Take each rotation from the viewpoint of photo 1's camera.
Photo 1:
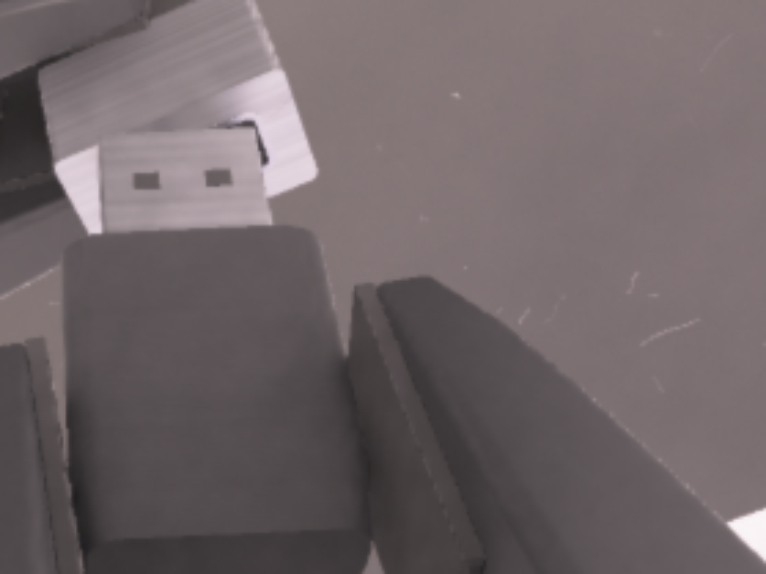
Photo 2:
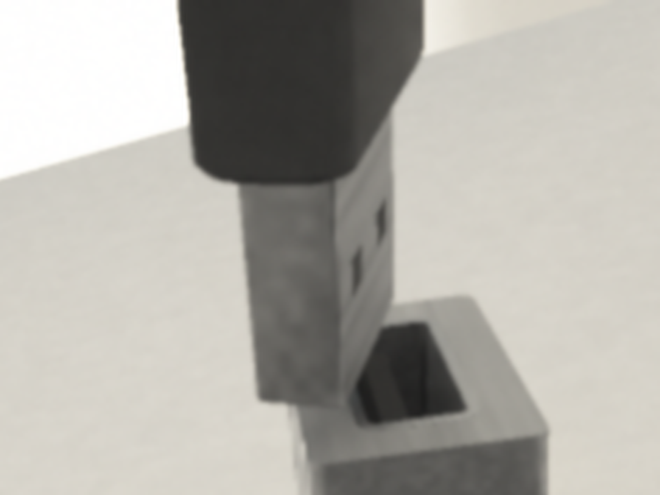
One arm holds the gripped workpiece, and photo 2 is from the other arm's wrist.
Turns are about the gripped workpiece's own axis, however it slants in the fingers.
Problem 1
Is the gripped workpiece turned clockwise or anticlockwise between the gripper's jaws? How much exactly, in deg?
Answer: clockwise, 4°
